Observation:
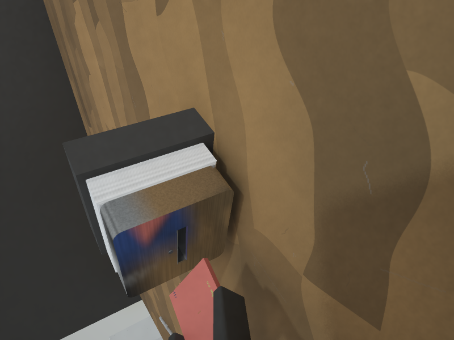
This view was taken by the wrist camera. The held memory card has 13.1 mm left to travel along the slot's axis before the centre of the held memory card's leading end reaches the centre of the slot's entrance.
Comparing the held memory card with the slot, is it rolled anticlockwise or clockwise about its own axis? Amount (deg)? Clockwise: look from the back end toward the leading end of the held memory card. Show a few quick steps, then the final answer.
Across its leading end, its midline runs from [171, 295] to [205, 257]
Matched to the slot, that would run from [187, 291] to [187, 260]
So it's rolled about 35° clockwise
=> clockwise, 35°
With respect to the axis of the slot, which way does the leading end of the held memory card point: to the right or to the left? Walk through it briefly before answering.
Leading end at [187, 276]
20 mm back along its center line: [207, 325]
If it were straight, that would be at [213, 323]
The difference has a component of 5.9 px to the left
At about 2.95 px/mm, that's 5.9 / 2.95 = 2.0 mm
Its back end leans asin(2.0 / 20) = 6° that way, so its leading end points to the right
=> right
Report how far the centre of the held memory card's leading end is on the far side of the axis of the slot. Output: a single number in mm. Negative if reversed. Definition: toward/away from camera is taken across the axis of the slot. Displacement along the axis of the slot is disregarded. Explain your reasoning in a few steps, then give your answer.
Leading end at [187, 276], slot at [182, 246]
Gap along the axis ≈ 13.1 mm
Pushed straight in, it lands at [173, 250]
Its miss has a component of 1.3 px nearer to the camera
Scale that way ≈ 1.15 px/mm
Offset = 1.3 / 1.15 = 1.1 mm
=> -1.1
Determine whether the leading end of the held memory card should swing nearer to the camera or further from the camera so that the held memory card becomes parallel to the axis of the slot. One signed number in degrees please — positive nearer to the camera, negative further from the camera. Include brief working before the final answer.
If it were straight, the held memory card would be seen about 67° from end-on
It's seen about 64° from end-on
Its back end leans 67 - 64 = 3° nearer to the camera, so its leading end points further from the camera
=> 3
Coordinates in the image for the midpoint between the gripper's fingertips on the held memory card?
[204, 319]
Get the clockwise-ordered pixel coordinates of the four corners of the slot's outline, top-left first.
[178, 230], [186, 227], [186, 260], [178, 263]
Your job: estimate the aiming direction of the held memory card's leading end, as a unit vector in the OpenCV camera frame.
[-0.41, -0.68, 0.61]
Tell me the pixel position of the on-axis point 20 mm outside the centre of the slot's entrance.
[205, 287]
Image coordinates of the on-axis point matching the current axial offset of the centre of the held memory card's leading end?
[197, 272]
